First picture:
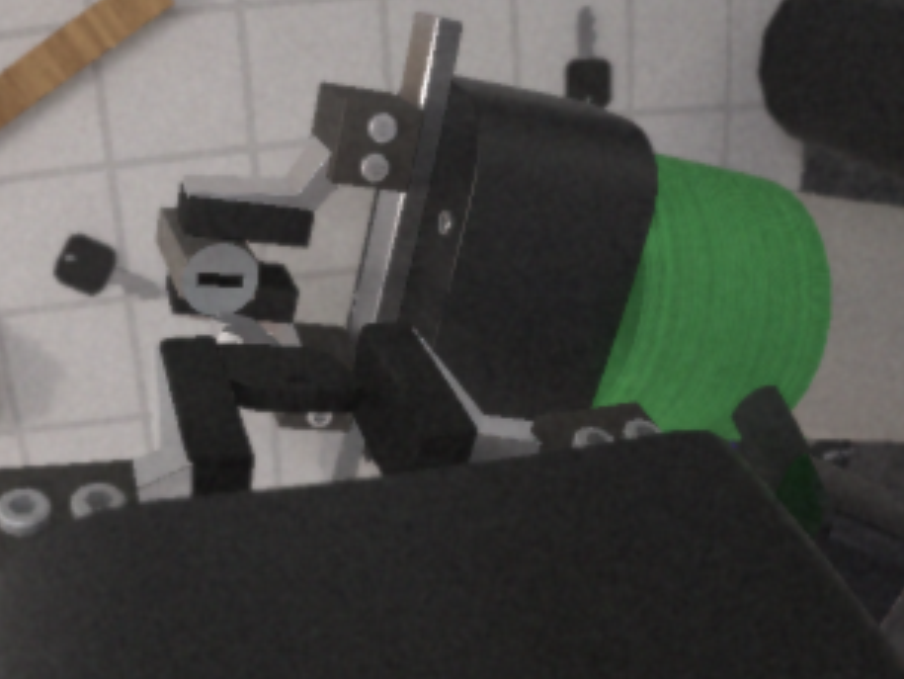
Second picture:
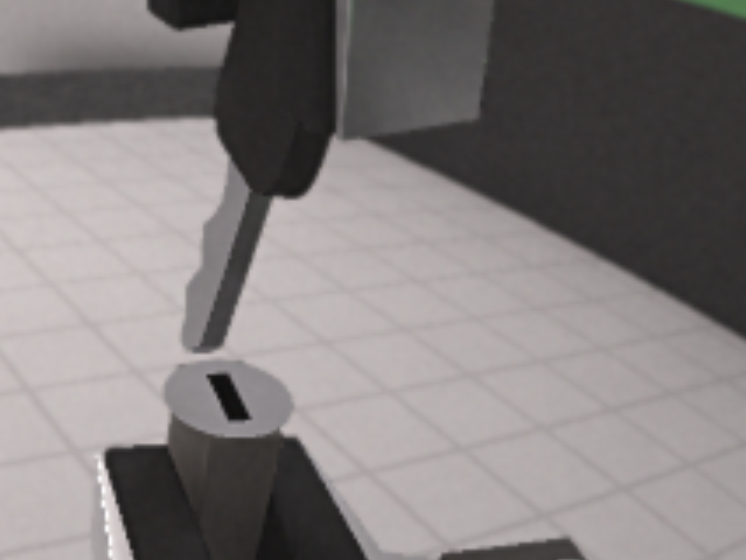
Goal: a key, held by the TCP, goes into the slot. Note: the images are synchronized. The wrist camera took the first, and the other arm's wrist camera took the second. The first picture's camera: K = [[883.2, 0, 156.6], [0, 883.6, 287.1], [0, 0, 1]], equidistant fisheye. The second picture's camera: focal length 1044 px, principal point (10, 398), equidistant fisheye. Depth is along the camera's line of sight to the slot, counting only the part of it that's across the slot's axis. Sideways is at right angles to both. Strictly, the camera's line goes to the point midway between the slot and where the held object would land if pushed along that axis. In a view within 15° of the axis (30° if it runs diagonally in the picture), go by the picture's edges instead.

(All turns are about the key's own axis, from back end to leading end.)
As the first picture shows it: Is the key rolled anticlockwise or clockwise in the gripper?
clockwise
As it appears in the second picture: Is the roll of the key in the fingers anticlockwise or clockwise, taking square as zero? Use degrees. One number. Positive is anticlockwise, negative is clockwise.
-8
